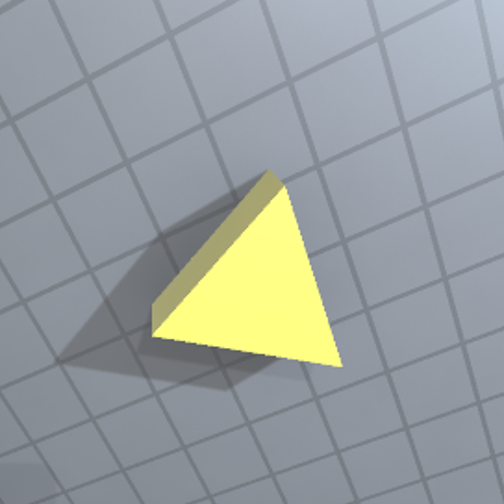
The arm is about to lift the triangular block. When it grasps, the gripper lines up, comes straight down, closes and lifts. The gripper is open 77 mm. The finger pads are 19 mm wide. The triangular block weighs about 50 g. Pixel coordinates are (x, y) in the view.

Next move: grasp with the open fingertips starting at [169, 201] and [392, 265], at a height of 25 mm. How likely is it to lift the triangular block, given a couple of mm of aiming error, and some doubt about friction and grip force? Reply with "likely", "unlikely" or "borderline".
borderline
